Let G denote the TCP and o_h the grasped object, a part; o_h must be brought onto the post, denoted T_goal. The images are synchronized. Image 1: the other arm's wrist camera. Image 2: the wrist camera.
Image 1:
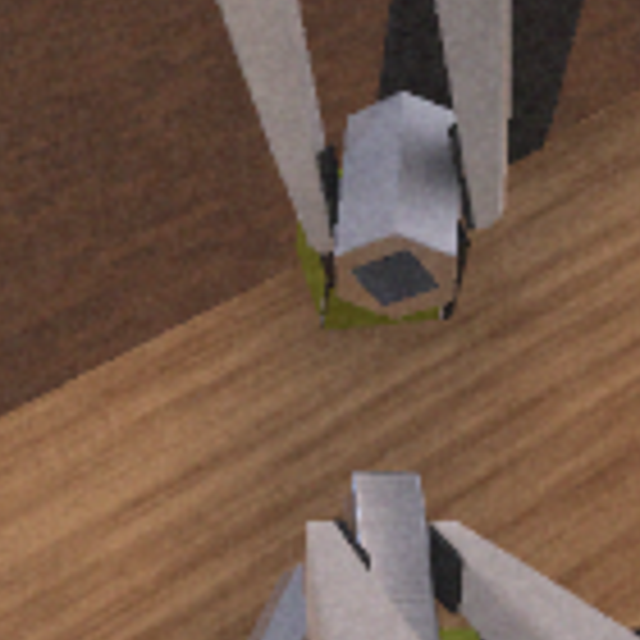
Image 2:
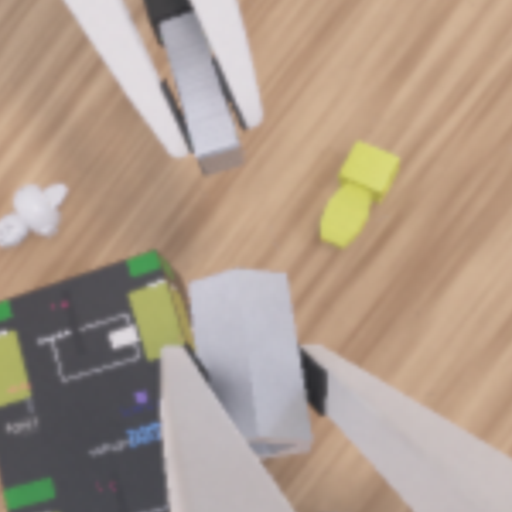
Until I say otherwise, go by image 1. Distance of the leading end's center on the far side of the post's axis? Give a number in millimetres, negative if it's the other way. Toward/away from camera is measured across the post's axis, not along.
-8
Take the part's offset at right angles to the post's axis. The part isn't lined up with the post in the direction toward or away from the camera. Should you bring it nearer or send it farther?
Farther
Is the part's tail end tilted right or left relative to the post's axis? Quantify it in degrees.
right, 7°
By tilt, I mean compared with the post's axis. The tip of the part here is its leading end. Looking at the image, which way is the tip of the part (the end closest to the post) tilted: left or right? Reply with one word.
left
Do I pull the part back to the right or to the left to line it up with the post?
left
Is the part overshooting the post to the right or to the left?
right
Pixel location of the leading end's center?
[394, 278]
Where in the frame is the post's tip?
[380, 486]
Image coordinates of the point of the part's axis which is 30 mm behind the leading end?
[403, 139]
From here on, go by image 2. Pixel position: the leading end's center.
[237, 286]
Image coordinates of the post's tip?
[222, 162]
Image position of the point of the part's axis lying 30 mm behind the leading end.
[258, 447]
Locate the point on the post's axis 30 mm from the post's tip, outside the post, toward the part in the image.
[260, 291]
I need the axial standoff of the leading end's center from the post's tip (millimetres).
31 mm
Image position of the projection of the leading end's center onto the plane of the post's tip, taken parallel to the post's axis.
[198, 148]
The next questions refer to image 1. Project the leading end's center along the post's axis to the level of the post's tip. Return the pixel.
[415, 454]
